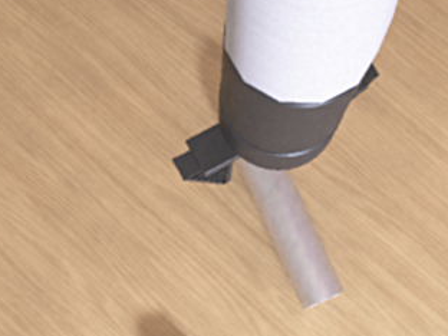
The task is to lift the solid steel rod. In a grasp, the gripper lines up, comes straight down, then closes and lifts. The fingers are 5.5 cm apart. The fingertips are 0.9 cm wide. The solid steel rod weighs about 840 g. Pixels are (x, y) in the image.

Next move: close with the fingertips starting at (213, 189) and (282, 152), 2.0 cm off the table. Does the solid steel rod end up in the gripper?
No
